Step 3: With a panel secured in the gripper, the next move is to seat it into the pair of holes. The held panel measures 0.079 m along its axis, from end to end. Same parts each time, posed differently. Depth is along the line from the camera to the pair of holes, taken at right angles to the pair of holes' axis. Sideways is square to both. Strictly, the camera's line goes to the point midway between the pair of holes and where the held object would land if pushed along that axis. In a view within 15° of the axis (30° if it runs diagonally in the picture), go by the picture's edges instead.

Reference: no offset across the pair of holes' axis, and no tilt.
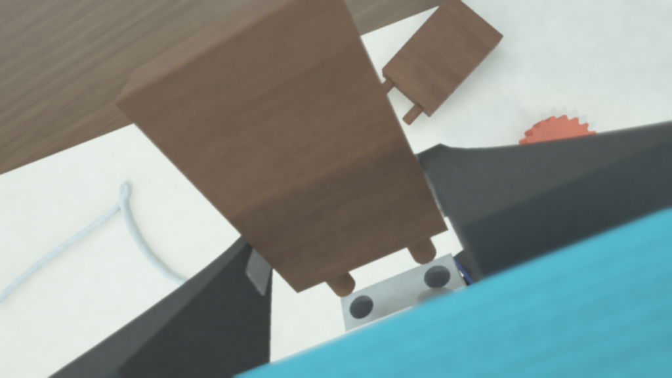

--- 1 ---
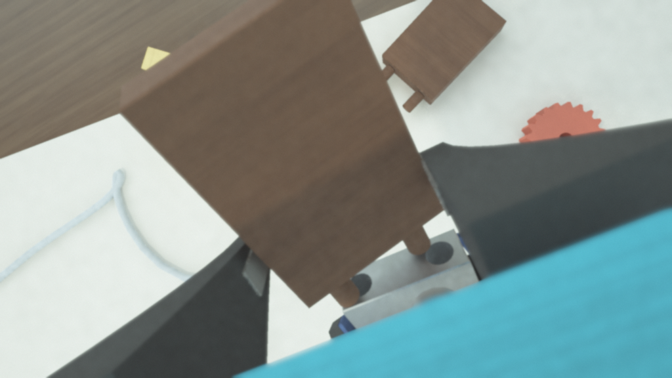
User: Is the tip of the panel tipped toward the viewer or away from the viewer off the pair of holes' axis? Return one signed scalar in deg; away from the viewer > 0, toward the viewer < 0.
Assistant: 0
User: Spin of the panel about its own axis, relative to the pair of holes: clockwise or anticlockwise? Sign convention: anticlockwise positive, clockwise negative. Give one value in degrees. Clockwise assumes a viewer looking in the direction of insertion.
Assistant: 17
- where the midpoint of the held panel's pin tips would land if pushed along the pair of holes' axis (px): [386, 274]
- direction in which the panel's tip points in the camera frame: [0.44, 0.67, 0.60]
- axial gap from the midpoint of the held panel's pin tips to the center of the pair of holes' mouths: 1.5 mm

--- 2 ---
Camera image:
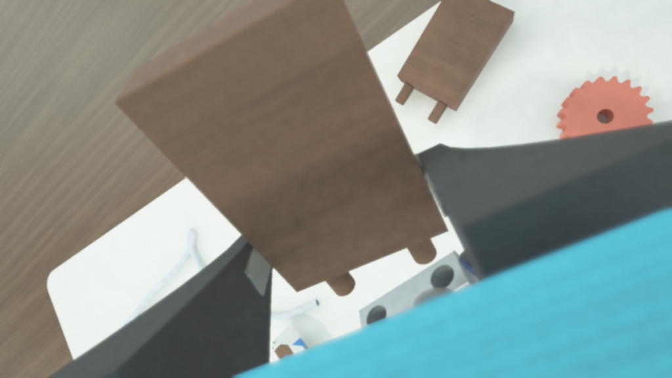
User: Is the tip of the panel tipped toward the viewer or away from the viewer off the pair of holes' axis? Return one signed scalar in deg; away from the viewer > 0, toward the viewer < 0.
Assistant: 11
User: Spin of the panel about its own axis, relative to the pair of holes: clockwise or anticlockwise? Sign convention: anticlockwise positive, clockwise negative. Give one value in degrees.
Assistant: -1
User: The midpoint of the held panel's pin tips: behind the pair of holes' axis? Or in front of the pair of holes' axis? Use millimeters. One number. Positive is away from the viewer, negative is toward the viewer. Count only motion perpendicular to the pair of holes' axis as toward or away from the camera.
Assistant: -1.1
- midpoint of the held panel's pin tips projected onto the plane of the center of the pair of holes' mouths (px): [413, 294]
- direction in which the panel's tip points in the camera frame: [0.44, 0.67, 0.60]
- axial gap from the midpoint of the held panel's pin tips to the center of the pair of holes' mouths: 14.7 mm

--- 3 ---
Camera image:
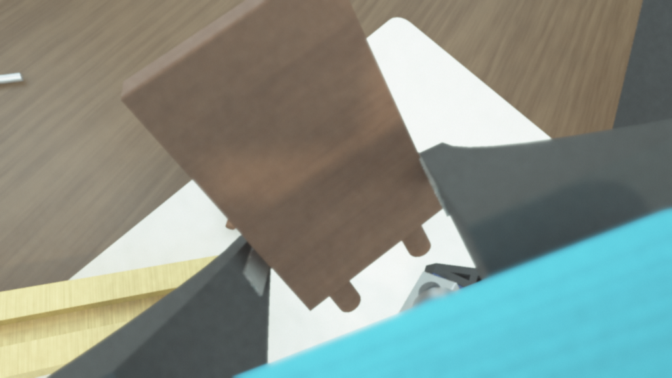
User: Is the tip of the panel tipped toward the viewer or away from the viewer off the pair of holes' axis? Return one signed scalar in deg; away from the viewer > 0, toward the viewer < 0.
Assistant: -3
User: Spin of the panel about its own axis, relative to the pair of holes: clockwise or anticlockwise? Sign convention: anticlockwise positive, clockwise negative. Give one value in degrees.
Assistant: -23
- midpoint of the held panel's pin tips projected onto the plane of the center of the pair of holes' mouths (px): [417, 321]
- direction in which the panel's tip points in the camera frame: [0.45, 0.70, 0.55]
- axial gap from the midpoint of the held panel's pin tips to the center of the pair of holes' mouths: 27.8 mm
